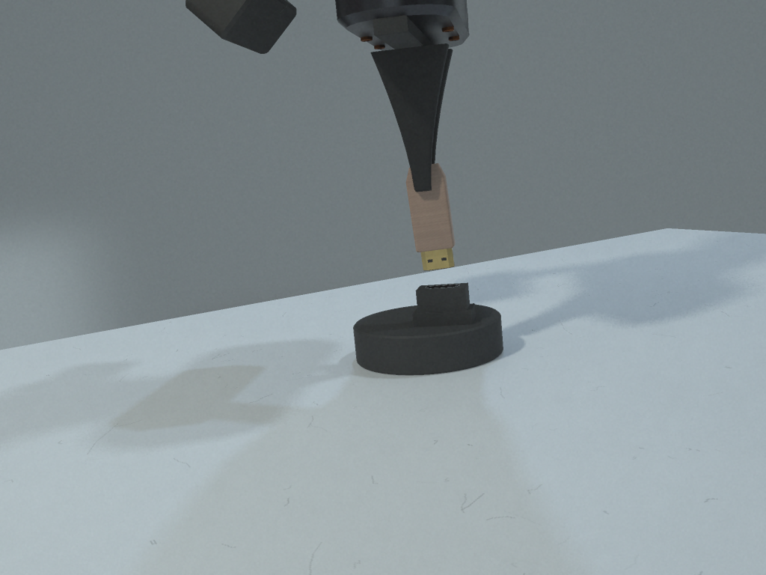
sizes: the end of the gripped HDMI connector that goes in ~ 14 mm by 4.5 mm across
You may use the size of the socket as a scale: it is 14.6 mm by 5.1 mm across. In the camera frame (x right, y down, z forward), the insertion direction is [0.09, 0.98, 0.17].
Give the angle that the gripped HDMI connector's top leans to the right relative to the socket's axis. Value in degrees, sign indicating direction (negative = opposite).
-3.4
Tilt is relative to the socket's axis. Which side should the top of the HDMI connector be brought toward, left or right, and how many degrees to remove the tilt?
Right, 3.4°
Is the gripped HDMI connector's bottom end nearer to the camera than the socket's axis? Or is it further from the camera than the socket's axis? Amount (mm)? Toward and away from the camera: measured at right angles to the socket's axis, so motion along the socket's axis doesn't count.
Unclear from this view: somewhere between 1.0 mm nearer and 10.0 mm further. A closer look or another angle would help.
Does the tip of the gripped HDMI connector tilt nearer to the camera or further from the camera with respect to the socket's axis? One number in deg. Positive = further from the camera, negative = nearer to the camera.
-0.6
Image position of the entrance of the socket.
(442, 286)
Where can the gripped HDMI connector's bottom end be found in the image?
(438, 268)
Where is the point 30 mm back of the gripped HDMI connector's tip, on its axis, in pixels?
(429, 202)
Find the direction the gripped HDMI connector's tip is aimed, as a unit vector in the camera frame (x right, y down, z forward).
[0.15, 0.98, 0.15]
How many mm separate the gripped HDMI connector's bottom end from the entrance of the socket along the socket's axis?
8.0 mm
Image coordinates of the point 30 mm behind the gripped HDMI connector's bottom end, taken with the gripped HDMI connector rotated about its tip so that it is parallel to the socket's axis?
(433, 201)
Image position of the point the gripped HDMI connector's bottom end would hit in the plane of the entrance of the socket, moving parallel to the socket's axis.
(440, 286)
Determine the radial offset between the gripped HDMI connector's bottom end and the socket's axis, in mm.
1.7 mm
